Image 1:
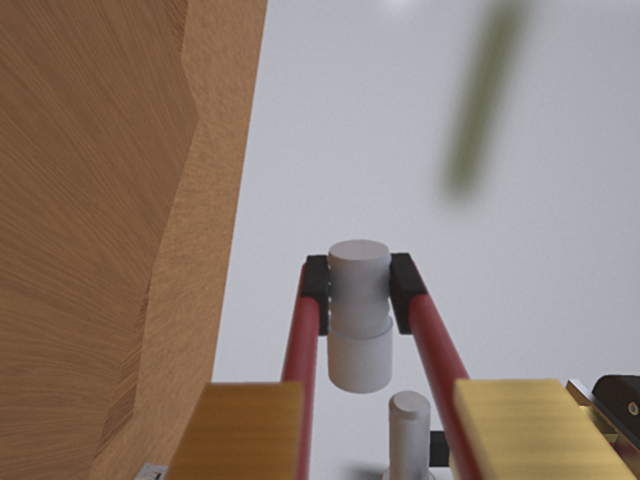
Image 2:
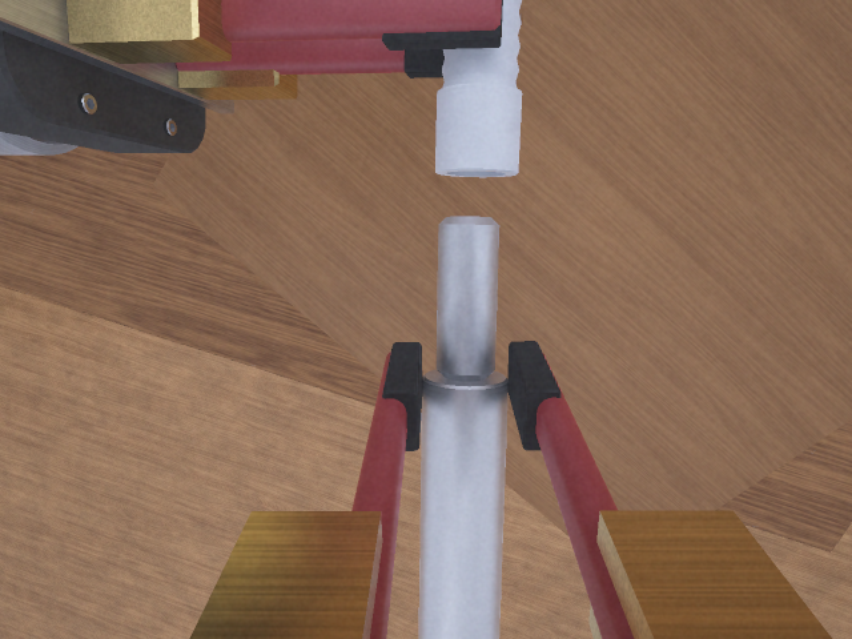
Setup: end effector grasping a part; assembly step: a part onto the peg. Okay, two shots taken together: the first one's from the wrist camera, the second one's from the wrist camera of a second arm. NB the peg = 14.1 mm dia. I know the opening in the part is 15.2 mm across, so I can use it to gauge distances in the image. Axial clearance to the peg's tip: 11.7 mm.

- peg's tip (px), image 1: (409, 400)
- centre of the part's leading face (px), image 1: (359, 373)
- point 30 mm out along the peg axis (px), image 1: (409, 323)
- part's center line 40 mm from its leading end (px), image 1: (358, 261)
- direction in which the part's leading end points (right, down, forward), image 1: [0.04, 0.94, 0.33]
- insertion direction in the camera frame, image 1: [0.07, 0.94, 0.34]
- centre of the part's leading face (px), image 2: (476, 173)
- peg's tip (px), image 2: (469, 217)
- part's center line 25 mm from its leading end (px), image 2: (480, 70)
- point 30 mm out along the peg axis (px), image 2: (472, 80)
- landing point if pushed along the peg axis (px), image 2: (475, 220)
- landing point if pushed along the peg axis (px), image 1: (361, 401)
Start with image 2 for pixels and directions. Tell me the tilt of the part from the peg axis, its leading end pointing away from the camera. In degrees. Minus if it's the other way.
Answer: 2
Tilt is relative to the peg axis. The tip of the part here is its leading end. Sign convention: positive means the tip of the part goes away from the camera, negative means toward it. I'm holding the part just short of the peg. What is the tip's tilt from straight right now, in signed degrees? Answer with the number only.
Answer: 2
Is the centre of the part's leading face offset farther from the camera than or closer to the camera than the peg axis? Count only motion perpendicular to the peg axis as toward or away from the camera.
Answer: farther
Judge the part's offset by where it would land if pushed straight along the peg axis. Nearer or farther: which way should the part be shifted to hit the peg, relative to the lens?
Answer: Nearer
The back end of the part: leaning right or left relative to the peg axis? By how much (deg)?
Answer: right, 1°
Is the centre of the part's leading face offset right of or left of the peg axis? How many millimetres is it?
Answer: right, 1.5 mm
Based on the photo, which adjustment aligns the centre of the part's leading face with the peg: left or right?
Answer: left
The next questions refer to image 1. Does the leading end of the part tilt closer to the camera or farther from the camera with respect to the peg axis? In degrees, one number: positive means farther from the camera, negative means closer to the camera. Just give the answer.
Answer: -1
